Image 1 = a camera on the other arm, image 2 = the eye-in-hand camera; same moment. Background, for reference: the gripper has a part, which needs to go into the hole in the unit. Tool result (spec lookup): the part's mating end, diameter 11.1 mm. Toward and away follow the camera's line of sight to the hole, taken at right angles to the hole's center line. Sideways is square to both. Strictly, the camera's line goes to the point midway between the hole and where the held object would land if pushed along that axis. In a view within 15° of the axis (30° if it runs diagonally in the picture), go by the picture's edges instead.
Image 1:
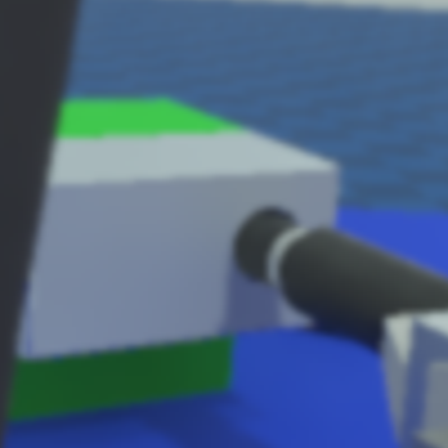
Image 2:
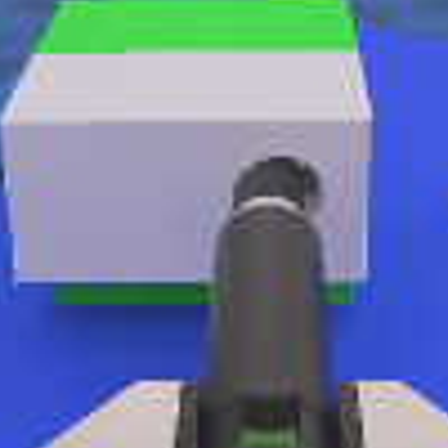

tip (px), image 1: (259, 243)
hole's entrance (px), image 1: (268, 244)
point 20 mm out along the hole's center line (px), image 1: (332, 275)
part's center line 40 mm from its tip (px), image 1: (394, 307)
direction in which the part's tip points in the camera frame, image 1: [-0.60, -0.21, 0.77]
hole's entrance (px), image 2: (281, 196)
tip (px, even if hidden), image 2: (268, 194)
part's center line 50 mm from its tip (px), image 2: (268, 379)
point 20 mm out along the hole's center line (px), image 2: (282, 259)
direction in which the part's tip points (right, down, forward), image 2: [0.00, -0.49, 0.87]
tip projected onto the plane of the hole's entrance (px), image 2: (268, 194)
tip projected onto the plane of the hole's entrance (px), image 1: (258, 243)
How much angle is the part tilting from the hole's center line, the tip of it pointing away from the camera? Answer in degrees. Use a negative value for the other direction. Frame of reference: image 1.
0
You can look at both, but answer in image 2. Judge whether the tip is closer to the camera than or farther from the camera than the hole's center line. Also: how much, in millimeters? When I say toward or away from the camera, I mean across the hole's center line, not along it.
closer, 0.4 mm
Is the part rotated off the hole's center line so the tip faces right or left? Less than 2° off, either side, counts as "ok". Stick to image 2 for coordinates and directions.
ok
